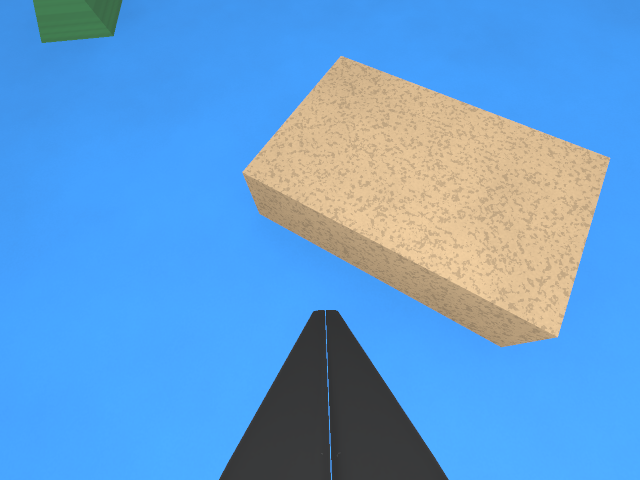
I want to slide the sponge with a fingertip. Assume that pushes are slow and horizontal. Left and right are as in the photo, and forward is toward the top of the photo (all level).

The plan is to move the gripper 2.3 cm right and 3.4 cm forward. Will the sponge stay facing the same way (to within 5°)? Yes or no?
Yes

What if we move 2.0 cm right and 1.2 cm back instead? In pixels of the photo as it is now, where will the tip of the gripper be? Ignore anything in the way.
(394, 356)
